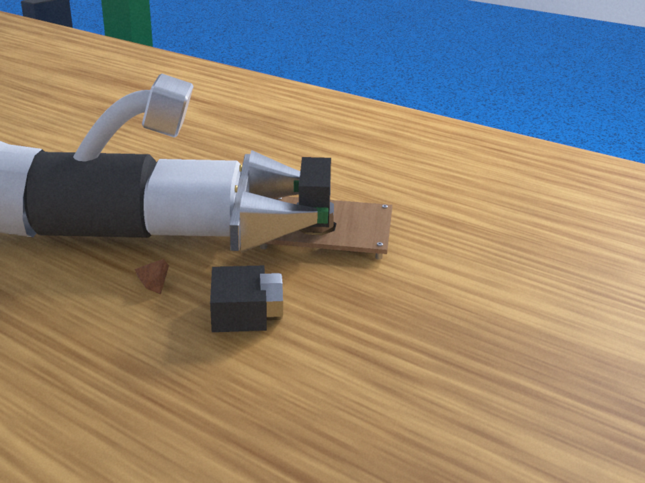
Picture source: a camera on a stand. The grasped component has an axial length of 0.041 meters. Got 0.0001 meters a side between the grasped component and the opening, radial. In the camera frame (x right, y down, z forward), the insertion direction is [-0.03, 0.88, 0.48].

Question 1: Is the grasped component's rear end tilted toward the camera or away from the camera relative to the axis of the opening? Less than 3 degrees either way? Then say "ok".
Toward

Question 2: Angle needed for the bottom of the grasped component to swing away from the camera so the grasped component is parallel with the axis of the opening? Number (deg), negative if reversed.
-6

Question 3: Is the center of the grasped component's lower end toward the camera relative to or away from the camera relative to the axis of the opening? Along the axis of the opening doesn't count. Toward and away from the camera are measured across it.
Toward

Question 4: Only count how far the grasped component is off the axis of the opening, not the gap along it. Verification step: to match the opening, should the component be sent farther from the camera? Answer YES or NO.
YES

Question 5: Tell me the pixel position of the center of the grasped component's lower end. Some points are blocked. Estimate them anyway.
[315, 222]

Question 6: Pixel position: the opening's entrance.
[315, 225]

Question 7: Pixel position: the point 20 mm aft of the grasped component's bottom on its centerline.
[315, 198]

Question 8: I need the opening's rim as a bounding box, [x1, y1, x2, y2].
[296, 216, 334, 234]

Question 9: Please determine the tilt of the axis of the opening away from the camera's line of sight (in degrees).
62

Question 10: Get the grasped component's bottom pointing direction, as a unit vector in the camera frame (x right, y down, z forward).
[-0.01, 0.82, 0.57]

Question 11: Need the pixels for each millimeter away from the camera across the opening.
0.7

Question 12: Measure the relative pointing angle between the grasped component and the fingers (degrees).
89

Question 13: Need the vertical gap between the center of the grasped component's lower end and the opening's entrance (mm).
4.0

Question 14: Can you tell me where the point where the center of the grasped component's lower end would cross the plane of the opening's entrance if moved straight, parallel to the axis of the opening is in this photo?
[314, 227]

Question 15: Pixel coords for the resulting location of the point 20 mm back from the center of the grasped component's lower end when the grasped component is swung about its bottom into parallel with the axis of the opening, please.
[315, 197]
